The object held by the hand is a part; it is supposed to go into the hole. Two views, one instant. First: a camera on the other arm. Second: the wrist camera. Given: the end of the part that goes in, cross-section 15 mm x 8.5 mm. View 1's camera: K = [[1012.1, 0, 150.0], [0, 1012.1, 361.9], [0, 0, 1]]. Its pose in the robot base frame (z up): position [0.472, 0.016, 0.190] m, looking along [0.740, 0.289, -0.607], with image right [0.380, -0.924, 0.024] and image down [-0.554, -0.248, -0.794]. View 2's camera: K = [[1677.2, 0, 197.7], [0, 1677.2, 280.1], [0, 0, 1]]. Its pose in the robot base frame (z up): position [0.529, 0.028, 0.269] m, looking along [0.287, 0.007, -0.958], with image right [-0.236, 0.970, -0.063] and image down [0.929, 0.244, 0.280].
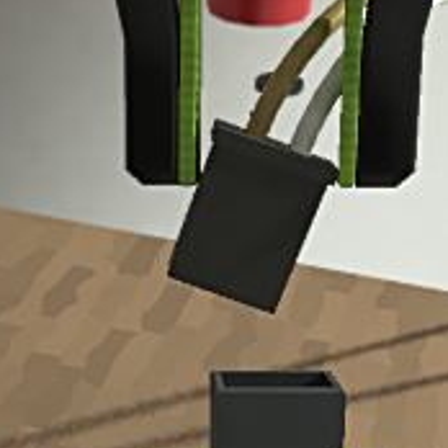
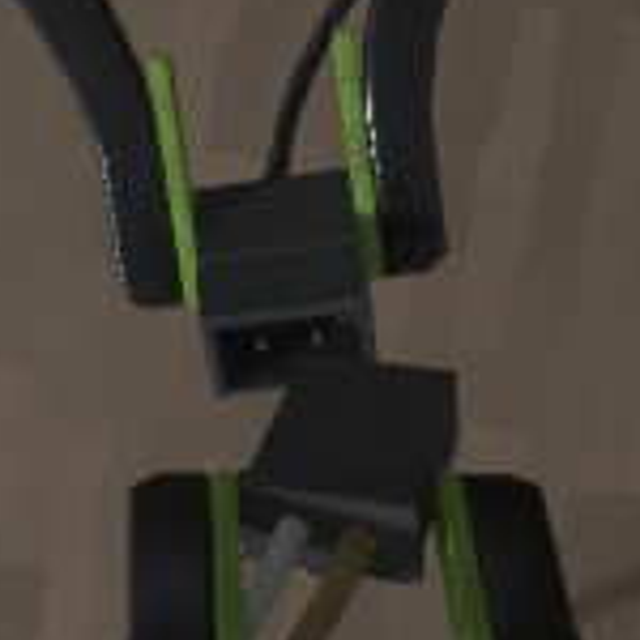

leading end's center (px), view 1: x=219, y=287
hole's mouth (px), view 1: x=275, y=379
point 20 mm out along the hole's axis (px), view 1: x=279, y=240
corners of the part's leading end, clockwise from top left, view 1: x=168, y=261, x=269, y=297, x=273, y=315, x=166, y=277
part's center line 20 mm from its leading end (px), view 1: x=275, y=146
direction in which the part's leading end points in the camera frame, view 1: [-0.33, 0.88, 0.34]
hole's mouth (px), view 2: x=290, y=351
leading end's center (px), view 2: x=381, y=395
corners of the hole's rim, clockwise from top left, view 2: x=213, y=329, x=358, y=310, x=366, y=371, x=225, y=390
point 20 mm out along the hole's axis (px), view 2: x=304, y=489
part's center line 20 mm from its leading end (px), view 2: x=327, y=531
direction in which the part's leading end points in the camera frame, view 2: [0.33, -0.55, 0.77]
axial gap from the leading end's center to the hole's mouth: 14.3 mm
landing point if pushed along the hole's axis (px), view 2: x=366, y=299
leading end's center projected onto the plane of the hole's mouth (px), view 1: x=218, y=390
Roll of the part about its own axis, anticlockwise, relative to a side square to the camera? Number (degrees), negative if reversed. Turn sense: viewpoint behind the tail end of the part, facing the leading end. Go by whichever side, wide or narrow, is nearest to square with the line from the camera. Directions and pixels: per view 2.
20
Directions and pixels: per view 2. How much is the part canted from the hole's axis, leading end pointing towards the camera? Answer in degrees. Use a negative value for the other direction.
-7
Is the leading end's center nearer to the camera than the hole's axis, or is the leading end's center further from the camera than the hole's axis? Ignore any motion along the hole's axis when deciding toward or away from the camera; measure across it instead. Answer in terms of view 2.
nearer
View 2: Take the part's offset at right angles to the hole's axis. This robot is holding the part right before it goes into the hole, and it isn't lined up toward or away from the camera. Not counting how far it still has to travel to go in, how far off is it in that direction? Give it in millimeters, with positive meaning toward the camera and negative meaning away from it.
+5.9 mm
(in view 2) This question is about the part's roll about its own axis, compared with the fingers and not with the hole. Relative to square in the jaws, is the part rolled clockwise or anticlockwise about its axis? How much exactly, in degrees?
anticlockwise, 8°
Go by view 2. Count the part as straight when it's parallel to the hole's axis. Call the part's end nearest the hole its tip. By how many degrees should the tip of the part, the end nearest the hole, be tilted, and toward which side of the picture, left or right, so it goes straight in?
20° to the left
